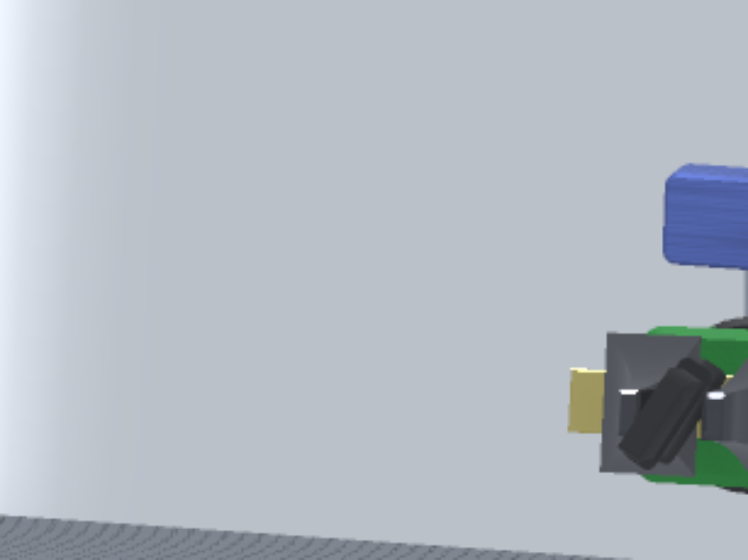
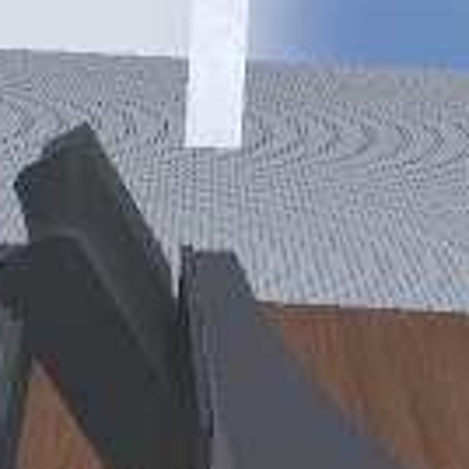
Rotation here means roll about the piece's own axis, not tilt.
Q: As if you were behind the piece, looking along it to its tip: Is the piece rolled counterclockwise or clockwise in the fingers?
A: Counterclockwise

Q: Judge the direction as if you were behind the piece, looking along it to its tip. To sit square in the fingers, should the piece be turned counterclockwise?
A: No

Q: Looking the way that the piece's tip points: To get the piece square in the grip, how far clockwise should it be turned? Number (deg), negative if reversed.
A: 31

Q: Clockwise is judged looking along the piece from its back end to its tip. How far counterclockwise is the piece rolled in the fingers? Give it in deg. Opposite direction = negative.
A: 31
